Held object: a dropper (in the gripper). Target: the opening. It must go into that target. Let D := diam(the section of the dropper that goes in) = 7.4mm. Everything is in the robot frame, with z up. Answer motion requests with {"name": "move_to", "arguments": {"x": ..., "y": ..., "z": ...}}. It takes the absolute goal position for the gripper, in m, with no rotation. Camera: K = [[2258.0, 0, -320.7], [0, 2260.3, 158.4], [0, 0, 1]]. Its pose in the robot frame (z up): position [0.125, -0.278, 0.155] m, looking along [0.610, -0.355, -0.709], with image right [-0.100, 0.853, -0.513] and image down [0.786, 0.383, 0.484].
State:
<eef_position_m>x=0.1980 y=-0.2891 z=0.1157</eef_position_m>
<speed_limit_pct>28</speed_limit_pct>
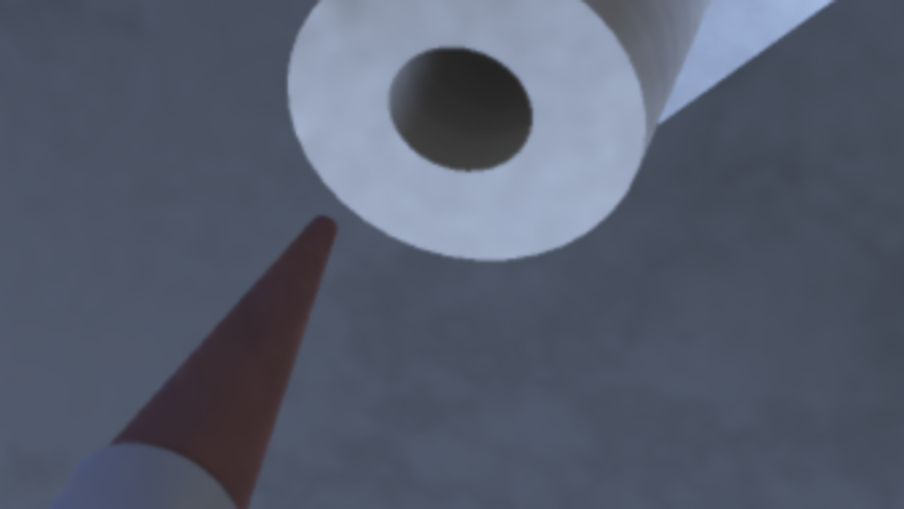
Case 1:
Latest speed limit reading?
28%

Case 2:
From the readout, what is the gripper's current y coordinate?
-0.2891
